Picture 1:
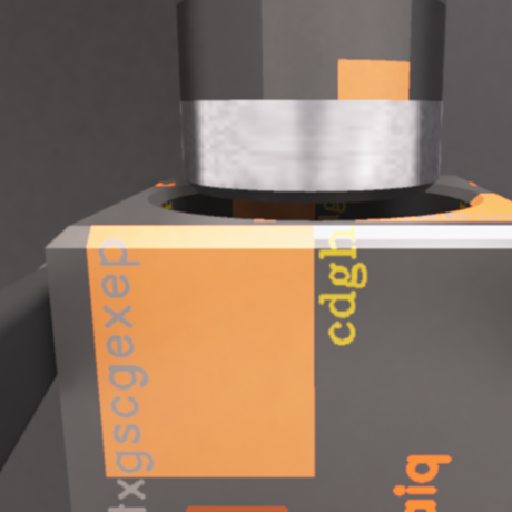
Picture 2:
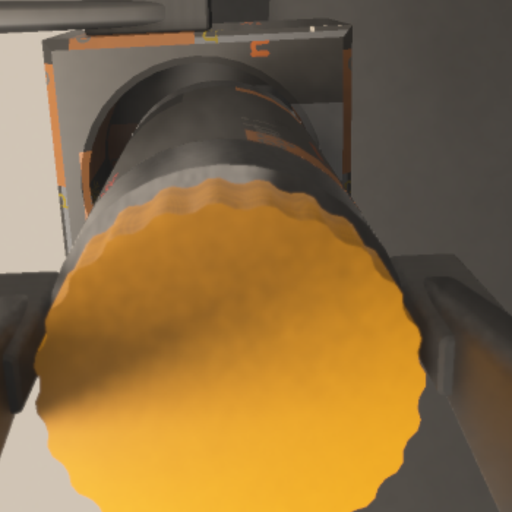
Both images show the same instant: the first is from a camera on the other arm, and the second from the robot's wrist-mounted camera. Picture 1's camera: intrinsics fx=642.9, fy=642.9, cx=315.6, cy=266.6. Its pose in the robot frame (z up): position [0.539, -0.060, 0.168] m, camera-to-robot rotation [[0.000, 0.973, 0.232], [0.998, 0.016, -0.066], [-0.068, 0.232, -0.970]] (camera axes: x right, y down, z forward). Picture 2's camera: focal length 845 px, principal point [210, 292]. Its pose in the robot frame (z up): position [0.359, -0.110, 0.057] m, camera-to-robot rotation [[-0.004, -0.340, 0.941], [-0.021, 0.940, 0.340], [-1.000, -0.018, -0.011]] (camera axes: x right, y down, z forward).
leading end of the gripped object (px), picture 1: [311, 187]
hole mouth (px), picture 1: [315, 193]
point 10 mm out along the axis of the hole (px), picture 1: [315, 134]
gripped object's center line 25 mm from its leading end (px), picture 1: [311, 39]
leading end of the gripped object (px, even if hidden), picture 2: [220, 178]
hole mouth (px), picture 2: [202, 181]
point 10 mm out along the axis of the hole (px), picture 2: [201, 191]
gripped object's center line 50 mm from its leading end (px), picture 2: [222, 238]
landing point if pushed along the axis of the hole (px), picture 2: [220, 177]
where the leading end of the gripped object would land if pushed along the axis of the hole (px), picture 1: [311, 190]
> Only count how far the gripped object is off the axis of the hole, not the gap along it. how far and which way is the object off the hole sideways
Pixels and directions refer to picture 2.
4.1 mm right
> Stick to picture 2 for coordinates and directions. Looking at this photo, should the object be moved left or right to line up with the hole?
It should be moved left.
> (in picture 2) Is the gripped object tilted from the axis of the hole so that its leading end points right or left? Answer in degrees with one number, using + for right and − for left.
0.0
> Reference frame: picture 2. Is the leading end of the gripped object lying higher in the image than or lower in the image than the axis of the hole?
higher
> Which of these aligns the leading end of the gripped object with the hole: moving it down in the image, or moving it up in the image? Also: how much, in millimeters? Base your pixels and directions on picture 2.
down, 0.9 mm
